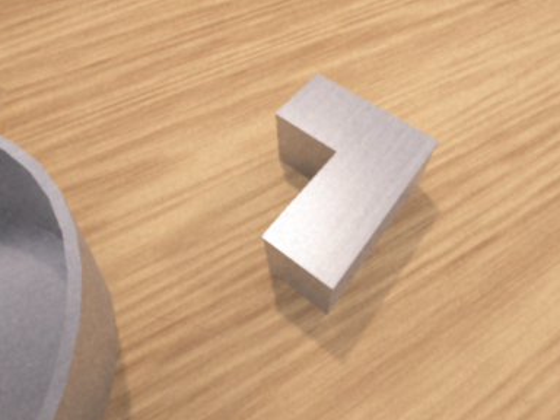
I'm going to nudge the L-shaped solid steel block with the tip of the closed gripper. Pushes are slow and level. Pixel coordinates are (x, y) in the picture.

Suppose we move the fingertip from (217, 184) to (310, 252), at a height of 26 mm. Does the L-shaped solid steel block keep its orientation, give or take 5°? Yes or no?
No
